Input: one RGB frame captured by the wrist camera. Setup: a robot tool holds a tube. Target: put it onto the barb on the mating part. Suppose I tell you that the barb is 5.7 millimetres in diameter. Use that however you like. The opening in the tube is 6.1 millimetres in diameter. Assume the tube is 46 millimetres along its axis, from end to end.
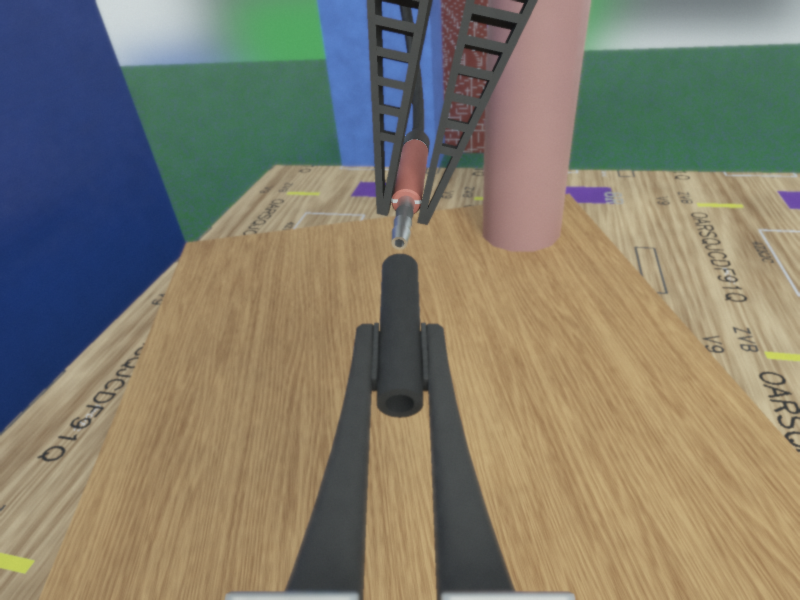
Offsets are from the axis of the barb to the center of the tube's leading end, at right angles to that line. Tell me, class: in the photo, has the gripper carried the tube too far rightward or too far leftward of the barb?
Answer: It has carried it too far rightward.

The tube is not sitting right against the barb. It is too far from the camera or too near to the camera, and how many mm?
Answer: Too far from the camera, by 0.8 mm.

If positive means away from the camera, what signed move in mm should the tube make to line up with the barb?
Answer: -0.8 mm

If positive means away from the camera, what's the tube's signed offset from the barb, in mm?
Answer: +0.8 mm

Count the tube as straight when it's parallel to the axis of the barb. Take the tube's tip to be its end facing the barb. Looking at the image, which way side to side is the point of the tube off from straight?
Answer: Left

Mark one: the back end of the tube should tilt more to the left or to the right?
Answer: left

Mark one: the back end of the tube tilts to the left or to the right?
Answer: right
